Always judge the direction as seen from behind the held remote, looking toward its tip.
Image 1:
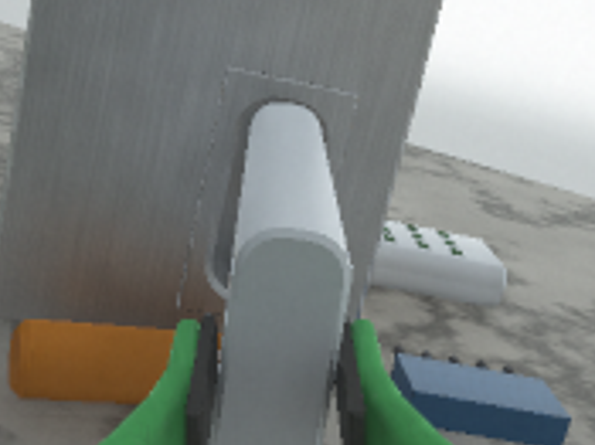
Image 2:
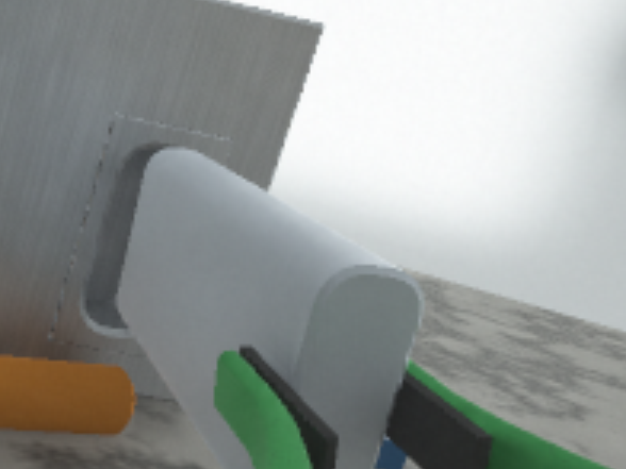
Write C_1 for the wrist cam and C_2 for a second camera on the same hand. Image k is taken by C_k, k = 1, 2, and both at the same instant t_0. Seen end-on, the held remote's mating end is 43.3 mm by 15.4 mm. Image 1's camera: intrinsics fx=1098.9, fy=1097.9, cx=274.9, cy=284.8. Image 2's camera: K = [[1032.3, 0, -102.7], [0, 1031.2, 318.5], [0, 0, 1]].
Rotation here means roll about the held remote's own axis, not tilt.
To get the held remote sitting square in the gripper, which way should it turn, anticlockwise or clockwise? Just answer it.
Anticlockwise
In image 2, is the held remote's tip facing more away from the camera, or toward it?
Away
